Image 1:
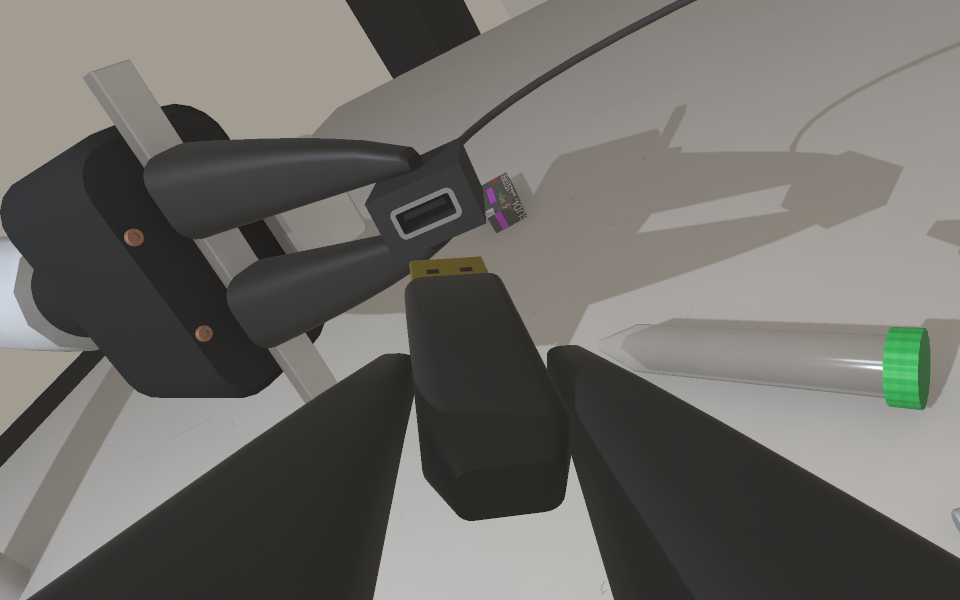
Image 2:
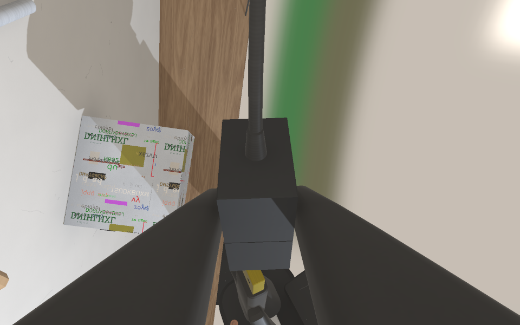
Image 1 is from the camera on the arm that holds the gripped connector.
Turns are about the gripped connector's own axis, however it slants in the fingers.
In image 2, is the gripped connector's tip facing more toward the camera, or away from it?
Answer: Toward
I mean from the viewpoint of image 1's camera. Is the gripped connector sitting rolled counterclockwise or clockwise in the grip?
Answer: Clockwise
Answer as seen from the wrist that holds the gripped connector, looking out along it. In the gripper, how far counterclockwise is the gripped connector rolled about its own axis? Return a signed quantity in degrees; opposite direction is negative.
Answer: -2
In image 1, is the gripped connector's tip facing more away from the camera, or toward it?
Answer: Away
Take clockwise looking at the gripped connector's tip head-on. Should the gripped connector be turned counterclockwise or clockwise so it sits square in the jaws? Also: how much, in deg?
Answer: Clockwise, 2 degrees
